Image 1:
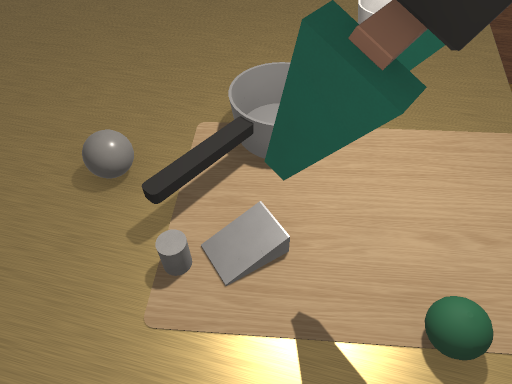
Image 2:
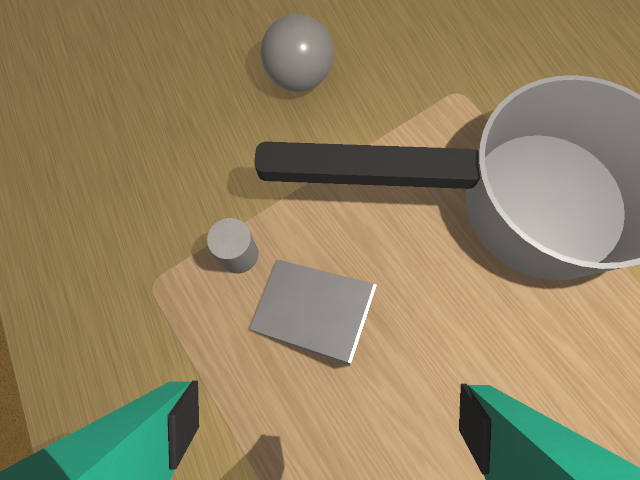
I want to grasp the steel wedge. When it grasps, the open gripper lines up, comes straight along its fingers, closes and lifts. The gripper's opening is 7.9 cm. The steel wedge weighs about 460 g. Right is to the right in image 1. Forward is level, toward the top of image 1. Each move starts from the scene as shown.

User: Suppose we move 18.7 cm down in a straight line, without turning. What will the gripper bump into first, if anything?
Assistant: The table

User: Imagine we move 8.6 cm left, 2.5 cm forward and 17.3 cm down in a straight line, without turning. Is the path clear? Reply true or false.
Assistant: false

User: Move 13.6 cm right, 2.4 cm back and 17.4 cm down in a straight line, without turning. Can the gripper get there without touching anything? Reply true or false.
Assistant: false
